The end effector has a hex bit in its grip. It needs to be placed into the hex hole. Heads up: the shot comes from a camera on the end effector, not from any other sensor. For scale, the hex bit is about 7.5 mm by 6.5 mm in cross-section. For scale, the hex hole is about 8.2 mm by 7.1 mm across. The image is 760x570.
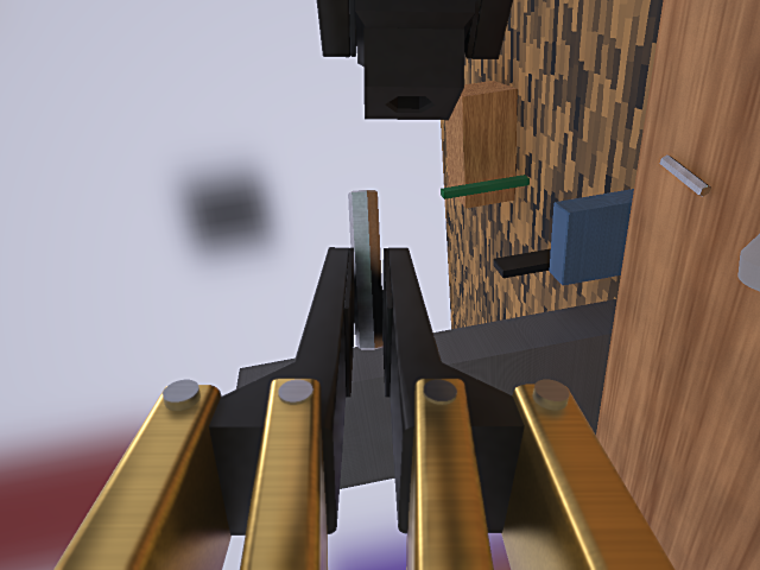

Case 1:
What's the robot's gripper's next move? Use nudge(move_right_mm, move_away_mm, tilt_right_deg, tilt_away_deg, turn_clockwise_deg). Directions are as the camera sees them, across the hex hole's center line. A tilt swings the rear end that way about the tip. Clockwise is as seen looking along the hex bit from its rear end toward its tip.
nudge(10.0, -27.5, -3, -6, 14)
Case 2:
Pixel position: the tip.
(362, 191)
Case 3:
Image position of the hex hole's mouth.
(410, 104)
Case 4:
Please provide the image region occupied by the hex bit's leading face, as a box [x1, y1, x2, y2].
[350, 189, 375, 192]
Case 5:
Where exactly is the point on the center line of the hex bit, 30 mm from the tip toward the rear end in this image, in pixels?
(368, 312)
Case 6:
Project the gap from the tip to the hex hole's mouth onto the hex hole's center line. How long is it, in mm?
10.6 mm
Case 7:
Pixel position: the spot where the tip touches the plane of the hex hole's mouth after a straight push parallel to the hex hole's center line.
(362, 147)
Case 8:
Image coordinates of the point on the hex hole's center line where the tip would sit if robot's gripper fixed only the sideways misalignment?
(409, 161)
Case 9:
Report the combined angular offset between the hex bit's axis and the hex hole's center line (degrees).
6 deg
